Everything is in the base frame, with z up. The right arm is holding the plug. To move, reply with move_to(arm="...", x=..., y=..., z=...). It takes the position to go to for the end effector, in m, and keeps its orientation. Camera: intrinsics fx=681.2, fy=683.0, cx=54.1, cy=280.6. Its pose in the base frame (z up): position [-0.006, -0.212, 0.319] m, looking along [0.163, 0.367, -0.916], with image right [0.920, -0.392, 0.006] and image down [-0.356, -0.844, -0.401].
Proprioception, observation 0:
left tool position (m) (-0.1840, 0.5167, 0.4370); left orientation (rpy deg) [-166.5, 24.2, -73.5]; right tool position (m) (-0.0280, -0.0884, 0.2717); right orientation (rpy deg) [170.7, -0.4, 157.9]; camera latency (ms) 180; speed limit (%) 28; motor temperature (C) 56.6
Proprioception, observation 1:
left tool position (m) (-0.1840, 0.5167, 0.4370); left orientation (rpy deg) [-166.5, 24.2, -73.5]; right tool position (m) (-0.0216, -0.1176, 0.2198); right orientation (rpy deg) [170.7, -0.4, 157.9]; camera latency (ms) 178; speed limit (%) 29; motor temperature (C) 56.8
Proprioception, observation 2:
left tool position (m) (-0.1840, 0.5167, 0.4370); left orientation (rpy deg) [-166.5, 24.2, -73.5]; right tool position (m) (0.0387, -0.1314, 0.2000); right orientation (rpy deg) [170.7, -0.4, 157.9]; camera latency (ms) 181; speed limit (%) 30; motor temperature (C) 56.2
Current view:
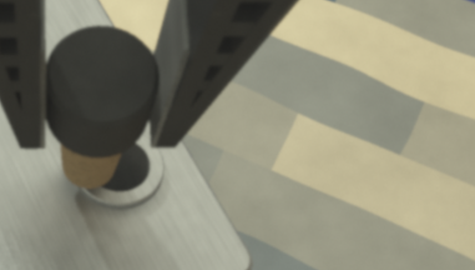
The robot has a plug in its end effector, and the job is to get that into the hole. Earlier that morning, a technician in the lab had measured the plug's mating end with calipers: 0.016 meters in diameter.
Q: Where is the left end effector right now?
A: (-0.1840, 0.5167, 0.4370)
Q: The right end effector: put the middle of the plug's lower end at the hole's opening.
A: move_to(arm="right", x=0.0464, y=-0.1333, z=0.1977)
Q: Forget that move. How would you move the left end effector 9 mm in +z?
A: move_to(arm="left", x=-0.1840, y=0.5167, z=0.4460)
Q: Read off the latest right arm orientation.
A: [170.7, -0.4, 157.9]
